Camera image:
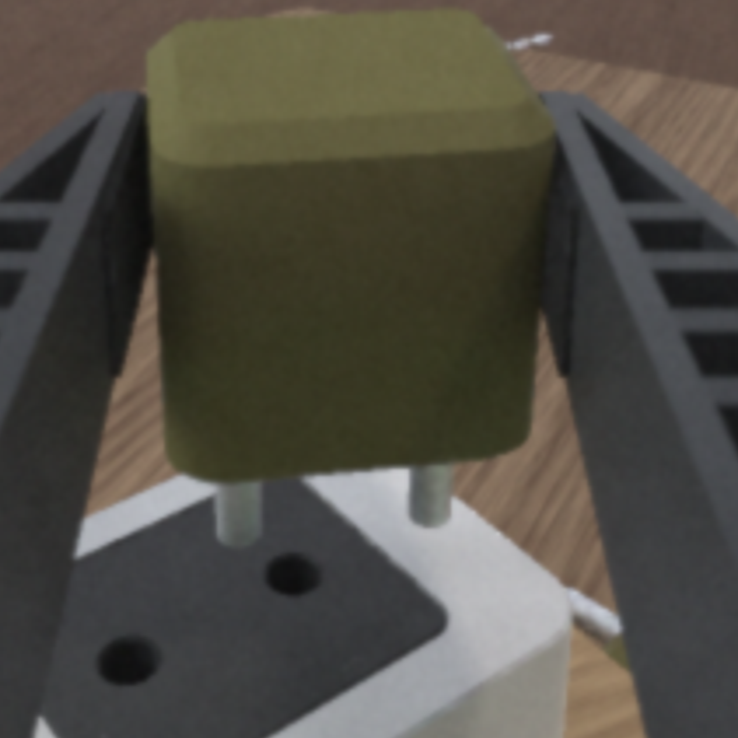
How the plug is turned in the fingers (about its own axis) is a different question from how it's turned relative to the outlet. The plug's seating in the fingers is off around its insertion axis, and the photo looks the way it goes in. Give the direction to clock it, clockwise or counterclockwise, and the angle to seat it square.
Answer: clockwise, 9°
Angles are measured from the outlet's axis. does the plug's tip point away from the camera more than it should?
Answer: yes
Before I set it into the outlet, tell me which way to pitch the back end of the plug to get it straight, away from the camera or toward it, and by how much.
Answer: Away from the camera by 2°
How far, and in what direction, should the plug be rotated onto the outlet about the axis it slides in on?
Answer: 28 degrees counterclockwise
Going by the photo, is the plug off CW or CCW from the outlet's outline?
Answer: It's off 28° CW.
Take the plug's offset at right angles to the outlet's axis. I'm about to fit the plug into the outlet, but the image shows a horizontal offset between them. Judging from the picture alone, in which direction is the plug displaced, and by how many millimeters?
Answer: Right, 12 mm.
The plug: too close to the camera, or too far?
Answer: Too far
